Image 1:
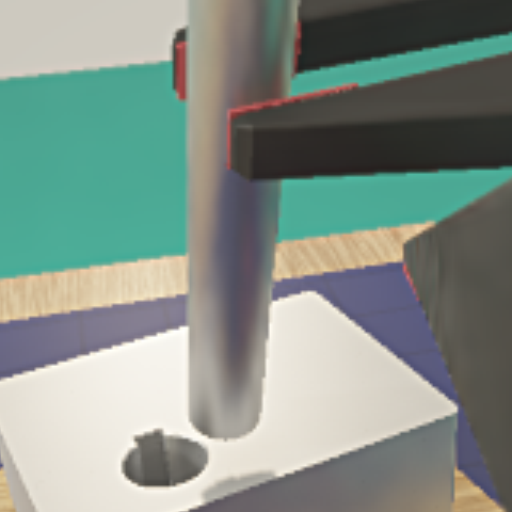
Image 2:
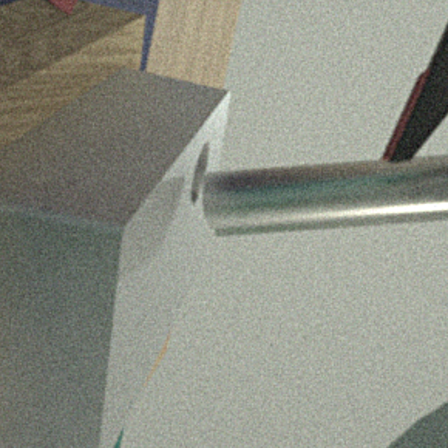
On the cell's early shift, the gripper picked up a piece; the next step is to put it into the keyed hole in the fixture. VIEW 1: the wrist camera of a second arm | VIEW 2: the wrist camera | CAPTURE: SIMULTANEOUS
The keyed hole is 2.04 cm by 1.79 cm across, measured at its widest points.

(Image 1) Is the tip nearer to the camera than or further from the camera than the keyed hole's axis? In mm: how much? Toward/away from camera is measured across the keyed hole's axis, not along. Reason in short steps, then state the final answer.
Image 1: tip at (224, 411), keyed hole at (165, 460)
Image 2: tip at (211, 200), keyed hole at (200, 171)
Let g be the gap along the axis, d the offset away from image 1's camera, and s the offset to the right in image 1
s ≈ 13.6 mm
In image 1 it looks 8.1 mm out along the axis: 0.81 g + 0.59 d - 0.02 s = 8.1
In image 2 it looks 7.0 mm across the axis (down is positive): 0.99 d + 0.17 s = 7.0
Solving: g = 6.9 mm, d = 4.7 mm
Final answer: Further, 4.7 mm

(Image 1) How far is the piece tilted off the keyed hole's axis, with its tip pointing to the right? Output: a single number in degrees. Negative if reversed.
-5

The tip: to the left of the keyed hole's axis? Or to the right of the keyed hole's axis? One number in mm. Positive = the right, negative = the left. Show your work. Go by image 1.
Tip at (224, 411), keyed hole at (165, 460)
Gap along the axis ≈ 7.0 mm
Pushed straight in, it lands at (227, 438)
Its miss has a component of 64.2 px to the right
Scale that way ≈ 4.74 px/mm
Offset = 64.2 / 4.74 = 13.5 mm
Final answer: 13.5

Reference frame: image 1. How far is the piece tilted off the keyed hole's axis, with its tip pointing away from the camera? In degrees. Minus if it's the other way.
17
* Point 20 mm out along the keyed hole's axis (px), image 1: (152, 379)
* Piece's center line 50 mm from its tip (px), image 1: (232, 226)
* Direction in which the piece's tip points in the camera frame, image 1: [-0.08, 0.66, 0.75]
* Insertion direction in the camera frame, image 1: [0.06, 0.84, 0.54]
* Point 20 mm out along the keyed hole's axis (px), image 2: (267, 186)
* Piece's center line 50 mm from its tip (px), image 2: (392, 187)
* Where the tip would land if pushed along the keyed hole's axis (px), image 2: (186, 194)

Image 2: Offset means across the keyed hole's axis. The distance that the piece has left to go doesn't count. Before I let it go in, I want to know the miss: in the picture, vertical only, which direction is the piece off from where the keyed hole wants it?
Down

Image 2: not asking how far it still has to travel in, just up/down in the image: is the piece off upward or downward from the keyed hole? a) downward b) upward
a
